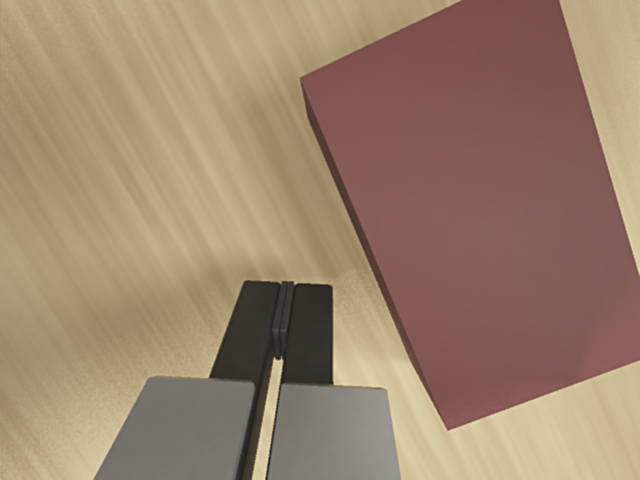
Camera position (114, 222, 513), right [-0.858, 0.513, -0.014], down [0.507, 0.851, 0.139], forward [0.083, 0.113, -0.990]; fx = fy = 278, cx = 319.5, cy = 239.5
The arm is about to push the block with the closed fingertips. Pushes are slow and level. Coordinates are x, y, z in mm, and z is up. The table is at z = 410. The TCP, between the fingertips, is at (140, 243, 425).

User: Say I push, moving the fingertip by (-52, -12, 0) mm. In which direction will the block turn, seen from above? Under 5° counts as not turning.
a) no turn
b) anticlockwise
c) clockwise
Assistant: c

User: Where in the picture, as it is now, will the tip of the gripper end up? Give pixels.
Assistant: (412, 180)
